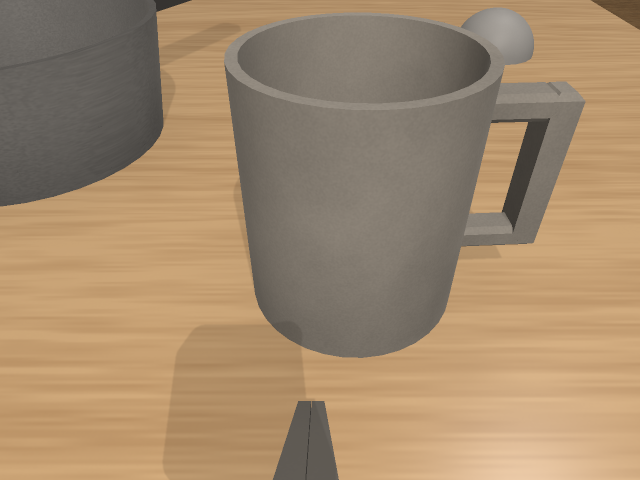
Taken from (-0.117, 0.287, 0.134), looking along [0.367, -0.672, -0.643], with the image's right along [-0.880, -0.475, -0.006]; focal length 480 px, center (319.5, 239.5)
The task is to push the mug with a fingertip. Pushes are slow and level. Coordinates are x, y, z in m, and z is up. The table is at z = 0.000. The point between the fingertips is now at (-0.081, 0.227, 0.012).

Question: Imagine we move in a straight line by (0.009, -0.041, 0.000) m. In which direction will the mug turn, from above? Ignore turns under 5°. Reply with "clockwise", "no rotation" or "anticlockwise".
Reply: no rotation

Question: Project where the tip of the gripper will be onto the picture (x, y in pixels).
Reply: (347, 306)
